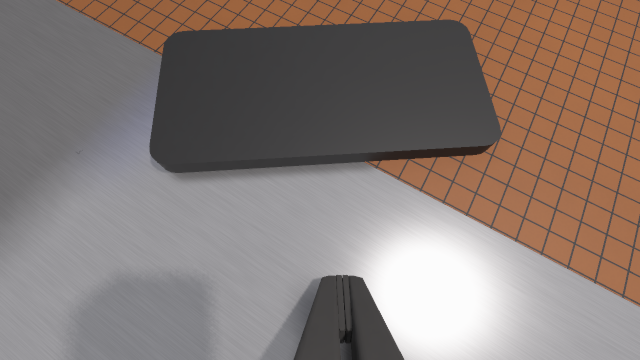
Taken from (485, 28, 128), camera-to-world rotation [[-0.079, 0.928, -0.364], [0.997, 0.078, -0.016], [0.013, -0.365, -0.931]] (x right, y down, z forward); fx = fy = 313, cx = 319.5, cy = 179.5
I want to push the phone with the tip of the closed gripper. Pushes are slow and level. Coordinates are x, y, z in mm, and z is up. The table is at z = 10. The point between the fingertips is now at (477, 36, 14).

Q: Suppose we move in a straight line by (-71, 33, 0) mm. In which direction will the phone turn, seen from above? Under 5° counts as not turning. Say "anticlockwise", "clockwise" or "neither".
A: anticlockwise
